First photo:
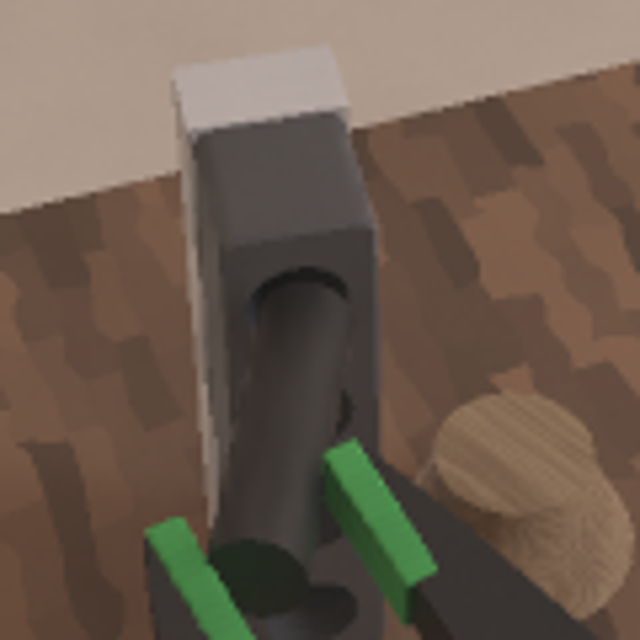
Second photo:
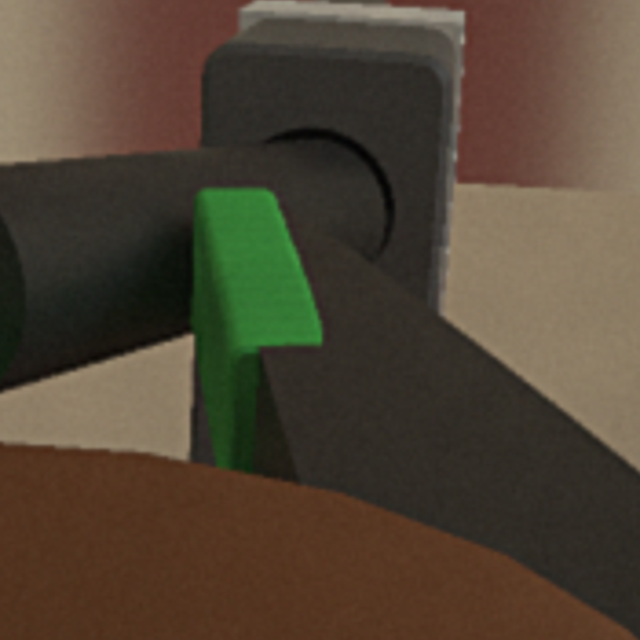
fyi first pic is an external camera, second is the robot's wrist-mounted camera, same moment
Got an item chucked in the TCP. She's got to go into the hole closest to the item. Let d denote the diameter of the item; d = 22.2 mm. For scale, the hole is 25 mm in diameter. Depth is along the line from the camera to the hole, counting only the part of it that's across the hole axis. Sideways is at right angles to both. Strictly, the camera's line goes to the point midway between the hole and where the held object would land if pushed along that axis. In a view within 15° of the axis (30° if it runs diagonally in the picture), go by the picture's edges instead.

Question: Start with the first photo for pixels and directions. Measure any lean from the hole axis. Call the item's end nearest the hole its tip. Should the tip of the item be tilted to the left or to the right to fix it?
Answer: The tip should be tilted to the left.
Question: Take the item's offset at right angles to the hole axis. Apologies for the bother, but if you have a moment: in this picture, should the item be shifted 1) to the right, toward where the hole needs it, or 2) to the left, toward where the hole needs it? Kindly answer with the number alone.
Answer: 2
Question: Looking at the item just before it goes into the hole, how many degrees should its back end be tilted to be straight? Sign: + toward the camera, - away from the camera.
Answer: -10.2°
